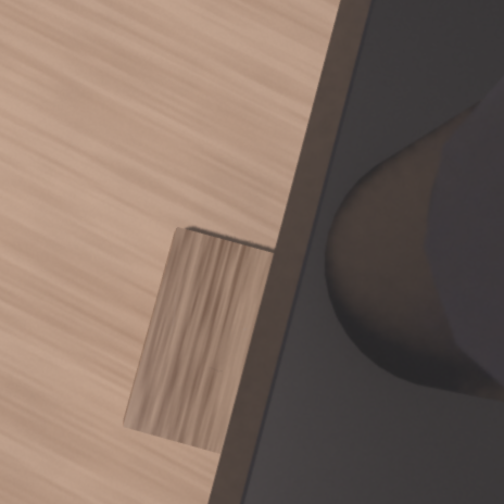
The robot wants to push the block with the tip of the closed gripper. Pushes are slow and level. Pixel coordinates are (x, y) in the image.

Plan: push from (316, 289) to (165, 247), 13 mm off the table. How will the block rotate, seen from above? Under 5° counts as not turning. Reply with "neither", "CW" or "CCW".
CCW
